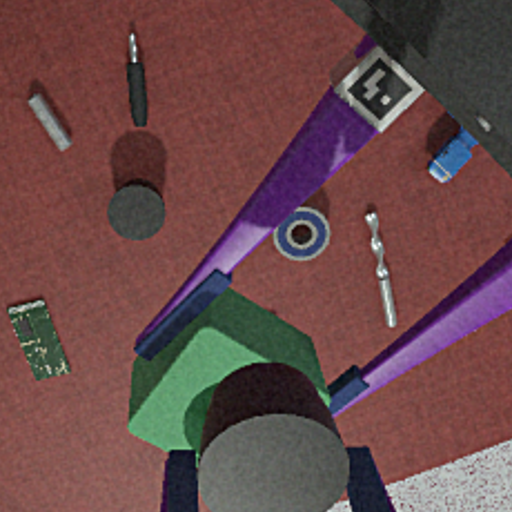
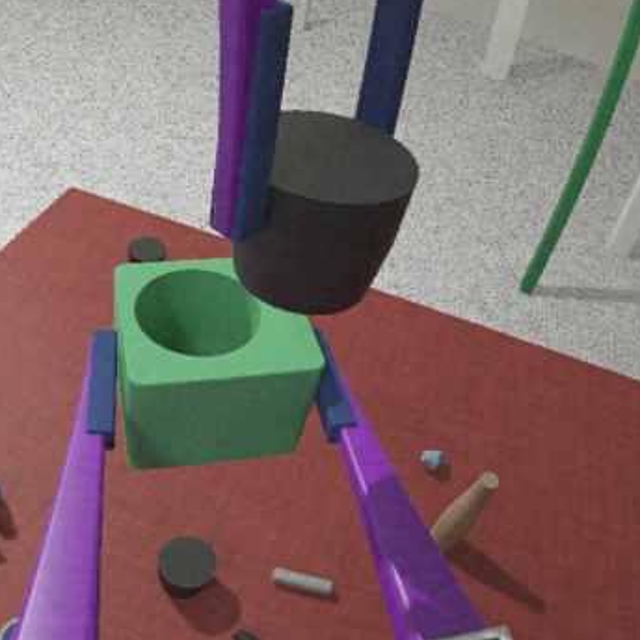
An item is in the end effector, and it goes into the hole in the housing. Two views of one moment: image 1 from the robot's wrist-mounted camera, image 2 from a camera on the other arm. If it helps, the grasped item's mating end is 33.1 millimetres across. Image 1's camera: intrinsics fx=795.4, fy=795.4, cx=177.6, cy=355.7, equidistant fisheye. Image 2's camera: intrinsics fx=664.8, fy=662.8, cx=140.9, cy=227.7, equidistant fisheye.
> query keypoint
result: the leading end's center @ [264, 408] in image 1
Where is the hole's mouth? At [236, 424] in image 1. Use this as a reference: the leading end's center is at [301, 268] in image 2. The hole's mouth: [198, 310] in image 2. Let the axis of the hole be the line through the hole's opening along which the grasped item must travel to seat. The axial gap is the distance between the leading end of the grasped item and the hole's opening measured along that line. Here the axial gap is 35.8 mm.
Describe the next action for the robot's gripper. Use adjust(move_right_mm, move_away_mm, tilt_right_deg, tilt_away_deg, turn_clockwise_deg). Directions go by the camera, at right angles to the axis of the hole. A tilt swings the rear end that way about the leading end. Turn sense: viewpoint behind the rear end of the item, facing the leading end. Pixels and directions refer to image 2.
adjust(-22.0, 21.1, 0, -1, 0)
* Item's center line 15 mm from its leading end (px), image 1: [269, 444]
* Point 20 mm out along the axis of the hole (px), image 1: [241, 463]
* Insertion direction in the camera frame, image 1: [-0.01, -0.51, 0.86]
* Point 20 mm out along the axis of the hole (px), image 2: [204, 250]
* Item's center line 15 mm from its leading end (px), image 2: [315, 207]
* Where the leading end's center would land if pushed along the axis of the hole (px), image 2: [274, 383]
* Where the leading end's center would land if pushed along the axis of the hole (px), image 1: [252, 339]
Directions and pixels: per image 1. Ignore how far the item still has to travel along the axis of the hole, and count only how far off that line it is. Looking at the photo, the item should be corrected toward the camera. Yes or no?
No
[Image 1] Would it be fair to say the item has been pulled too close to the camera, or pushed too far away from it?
pulled
